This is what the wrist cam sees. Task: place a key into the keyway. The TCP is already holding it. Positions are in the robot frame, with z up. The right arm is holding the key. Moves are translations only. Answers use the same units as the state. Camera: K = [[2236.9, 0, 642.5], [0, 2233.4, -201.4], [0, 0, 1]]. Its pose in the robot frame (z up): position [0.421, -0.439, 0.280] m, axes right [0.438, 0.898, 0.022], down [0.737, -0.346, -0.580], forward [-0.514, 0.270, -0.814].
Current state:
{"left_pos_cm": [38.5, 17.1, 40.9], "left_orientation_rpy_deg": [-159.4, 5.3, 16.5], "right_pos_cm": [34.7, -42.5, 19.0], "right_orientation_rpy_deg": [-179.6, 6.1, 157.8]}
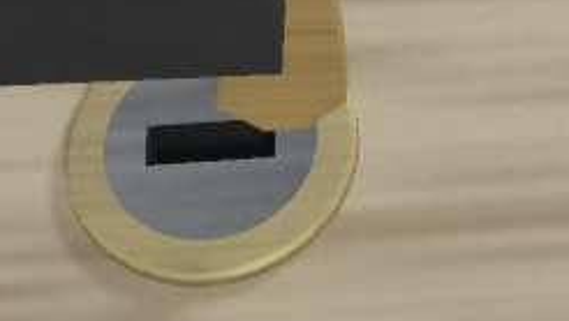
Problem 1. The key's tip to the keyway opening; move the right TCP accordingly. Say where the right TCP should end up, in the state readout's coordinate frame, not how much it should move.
[34.3, -43.0, 18.3]

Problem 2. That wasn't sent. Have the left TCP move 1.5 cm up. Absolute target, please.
[38.5, 17.1, 42.4]
